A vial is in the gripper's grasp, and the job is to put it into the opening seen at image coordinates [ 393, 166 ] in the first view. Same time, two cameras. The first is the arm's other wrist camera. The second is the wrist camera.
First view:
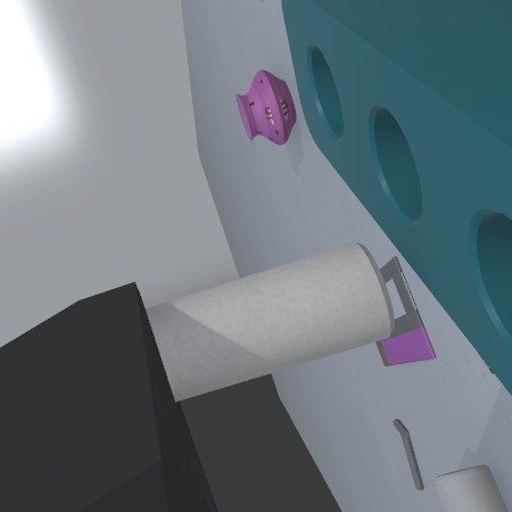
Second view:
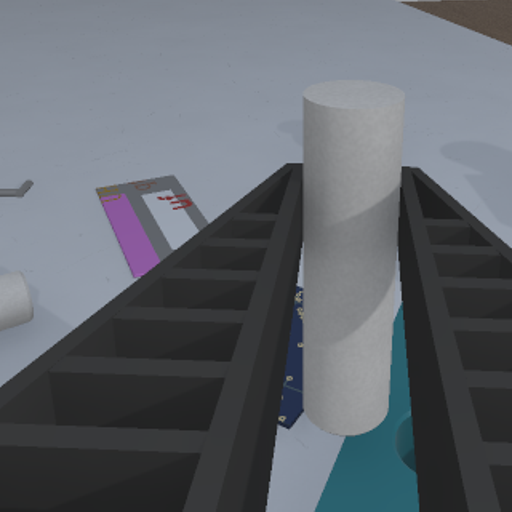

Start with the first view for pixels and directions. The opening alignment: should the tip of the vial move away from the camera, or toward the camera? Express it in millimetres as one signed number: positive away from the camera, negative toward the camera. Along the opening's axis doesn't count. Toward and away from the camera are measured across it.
-8
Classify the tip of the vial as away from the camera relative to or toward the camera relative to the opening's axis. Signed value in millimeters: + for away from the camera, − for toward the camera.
8
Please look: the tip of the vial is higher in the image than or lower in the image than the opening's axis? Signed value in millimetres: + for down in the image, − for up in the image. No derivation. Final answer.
17
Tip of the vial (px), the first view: (375, 287)
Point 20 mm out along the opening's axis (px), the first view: (266, 209)
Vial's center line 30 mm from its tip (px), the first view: (200, 342)
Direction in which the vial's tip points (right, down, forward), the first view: [0.94, -0.31, -0.14]
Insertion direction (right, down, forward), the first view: [0.94, -0.31, -0.14]
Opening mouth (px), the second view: (441, 441)
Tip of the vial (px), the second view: (345, 406)
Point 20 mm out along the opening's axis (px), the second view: (448, 357)
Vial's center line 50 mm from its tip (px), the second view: (351, 171)
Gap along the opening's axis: 7 mm
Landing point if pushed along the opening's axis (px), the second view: (344, 433)
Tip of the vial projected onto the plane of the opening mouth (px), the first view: (416, 275)
